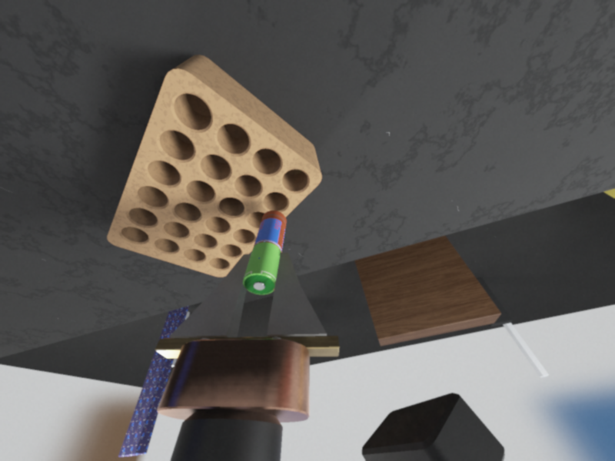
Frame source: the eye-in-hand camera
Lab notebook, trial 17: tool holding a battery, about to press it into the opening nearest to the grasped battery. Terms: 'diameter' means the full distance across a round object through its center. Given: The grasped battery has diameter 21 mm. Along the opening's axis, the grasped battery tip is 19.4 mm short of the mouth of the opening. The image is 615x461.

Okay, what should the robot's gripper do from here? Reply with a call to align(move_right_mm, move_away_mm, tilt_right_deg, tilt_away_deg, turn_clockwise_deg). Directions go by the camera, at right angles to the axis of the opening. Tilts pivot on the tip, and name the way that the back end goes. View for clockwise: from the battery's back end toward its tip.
align(1.0, -3.7, 7, 7, 0)
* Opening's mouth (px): [275, 202]
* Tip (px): [274, 220]
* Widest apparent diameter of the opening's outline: 24 px
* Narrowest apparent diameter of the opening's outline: 19 px
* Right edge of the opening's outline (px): [287, 203]
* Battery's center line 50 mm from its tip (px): [264, 261]
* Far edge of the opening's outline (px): [275, 212]
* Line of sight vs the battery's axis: 37°
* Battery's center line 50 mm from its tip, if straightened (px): [273, 267]
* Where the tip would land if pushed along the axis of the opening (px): [274, 206]
